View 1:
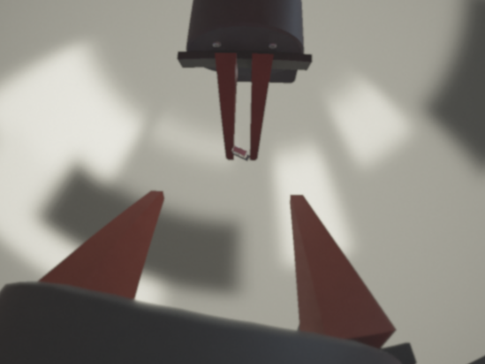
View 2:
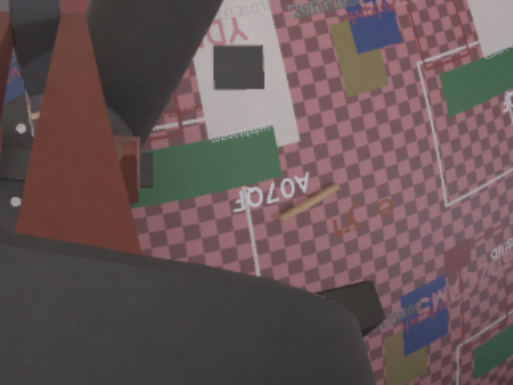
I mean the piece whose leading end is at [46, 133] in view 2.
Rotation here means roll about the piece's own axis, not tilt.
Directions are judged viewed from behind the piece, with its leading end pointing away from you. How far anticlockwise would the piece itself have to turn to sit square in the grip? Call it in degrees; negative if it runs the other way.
-24

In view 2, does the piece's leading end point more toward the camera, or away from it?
Away

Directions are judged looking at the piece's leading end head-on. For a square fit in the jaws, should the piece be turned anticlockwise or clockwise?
Anticlockwise

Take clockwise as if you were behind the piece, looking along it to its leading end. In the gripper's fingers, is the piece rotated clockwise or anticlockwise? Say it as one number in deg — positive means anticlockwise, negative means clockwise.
24
